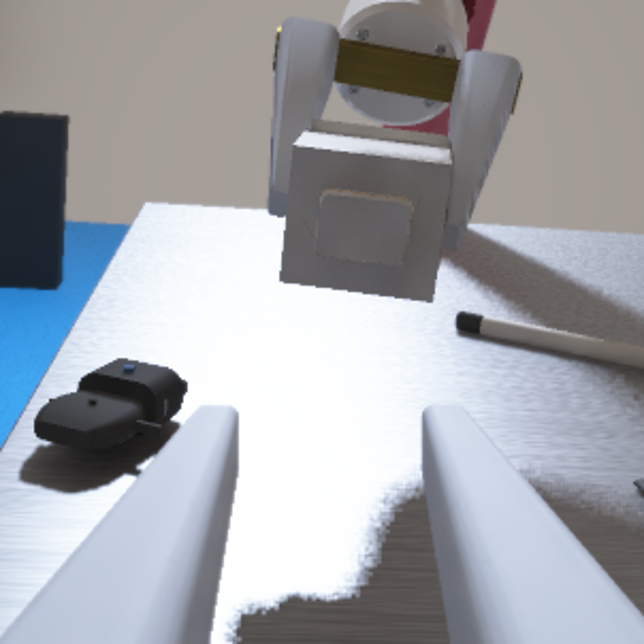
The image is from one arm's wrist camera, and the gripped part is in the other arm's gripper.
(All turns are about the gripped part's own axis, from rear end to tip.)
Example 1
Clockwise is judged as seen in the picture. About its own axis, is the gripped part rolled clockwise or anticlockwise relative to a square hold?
Anticlockwise
